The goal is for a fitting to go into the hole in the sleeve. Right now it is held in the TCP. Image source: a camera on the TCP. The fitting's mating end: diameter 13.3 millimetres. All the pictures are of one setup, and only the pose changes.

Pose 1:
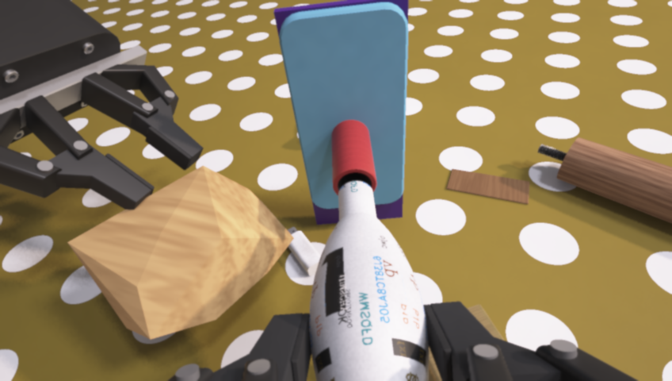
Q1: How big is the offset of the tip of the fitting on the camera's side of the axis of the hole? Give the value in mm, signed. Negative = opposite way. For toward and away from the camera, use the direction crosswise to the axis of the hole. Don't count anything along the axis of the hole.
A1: 0.0
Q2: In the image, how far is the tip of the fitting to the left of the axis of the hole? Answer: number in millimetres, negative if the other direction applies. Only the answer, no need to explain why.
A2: 0.0
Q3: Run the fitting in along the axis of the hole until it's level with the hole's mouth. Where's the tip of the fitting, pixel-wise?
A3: x=354, y=185
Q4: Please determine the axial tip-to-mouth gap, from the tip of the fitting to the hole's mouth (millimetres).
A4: 4.5 mm

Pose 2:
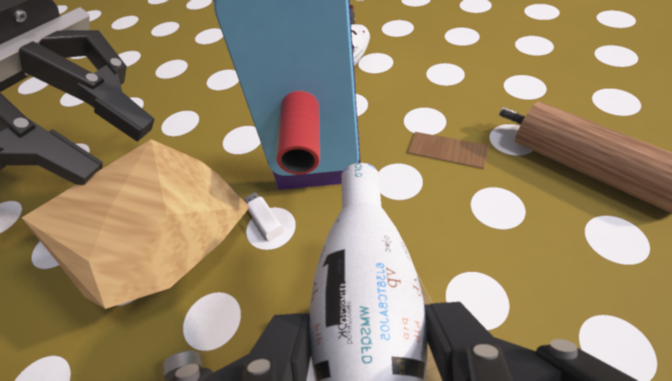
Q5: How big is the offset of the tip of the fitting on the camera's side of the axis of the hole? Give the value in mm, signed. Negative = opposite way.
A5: 7.5
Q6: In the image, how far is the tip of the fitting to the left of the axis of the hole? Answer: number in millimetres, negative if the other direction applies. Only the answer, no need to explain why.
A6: -23.5
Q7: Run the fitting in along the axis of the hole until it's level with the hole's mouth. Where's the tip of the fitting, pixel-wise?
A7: x=356, y=145
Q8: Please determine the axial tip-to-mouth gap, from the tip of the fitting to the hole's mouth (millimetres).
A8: 14.8 mm

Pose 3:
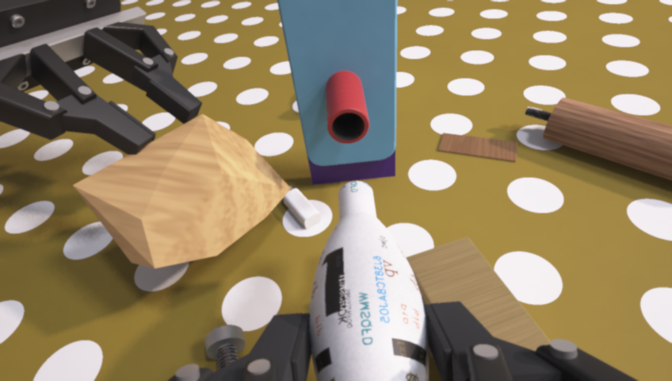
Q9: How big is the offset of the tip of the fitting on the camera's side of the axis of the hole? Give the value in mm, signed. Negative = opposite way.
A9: -13.1
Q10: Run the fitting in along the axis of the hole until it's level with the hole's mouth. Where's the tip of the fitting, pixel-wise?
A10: x=350, y=152
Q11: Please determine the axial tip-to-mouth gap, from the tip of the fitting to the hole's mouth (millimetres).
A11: 26.5 mm

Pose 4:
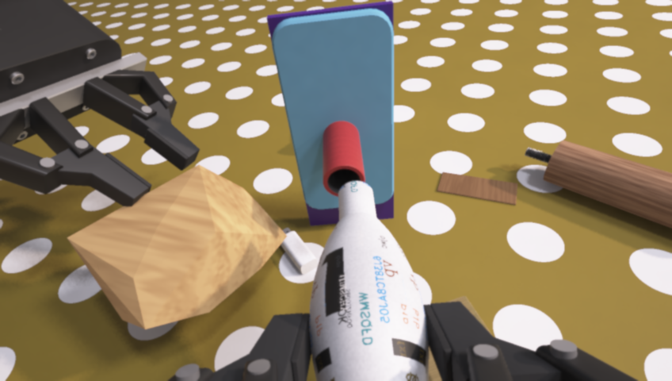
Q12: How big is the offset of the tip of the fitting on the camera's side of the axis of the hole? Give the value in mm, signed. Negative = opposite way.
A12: 2.4
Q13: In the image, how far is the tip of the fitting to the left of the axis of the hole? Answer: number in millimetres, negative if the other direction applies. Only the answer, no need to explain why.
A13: -4.2
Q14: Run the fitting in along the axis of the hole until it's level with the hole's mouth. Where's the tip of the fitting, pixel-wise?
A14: x=353, y=176
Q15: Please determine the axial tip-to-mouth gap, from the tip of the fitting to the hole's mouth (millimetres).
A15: 10.4 mm
